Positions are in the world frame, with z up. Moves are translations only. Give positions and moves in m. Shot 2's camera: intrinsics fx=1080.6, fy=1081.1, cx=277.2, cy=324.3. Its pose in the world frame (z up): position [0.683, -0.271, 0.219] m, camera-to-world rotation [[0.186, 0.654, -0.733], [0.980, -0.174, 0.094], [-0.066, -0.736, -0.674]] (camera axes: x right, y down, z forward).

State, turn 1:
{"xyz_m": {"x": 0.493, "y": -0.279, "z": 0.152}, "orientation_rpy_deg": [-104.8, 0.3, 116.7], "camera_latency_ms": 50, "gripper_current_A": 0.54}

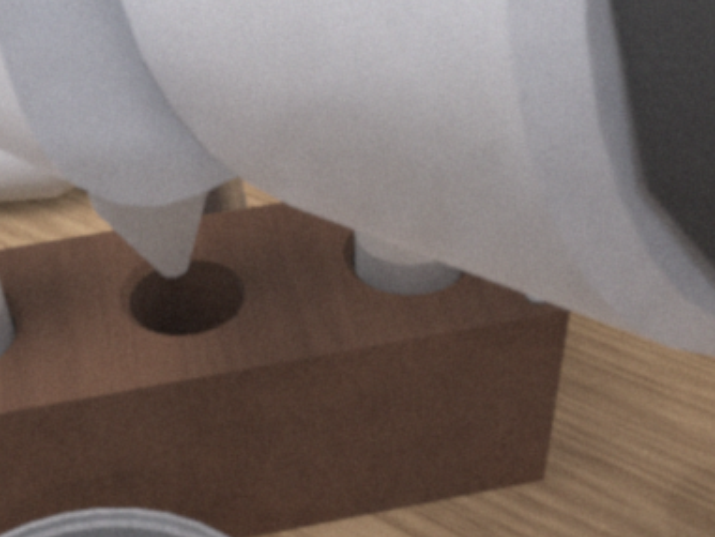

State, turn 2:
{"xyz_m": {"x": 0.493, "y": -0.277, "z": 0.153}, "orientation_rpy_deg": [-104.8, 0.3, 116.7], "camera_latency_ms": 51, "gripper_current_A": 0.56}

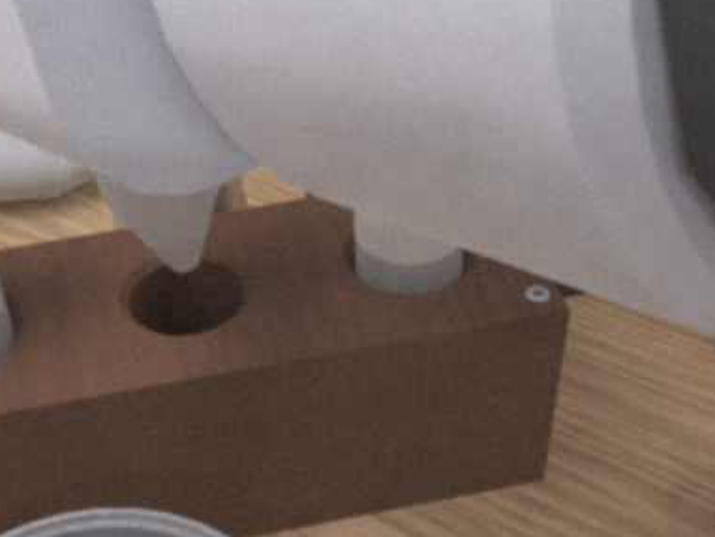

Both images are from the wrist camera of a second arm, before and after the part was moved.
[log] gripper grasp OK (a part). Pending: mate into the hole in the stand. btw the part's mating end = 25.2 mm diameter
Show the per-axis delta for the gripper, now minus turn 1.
{"x": 0.000, "y": 0.002, "z": 0.001}
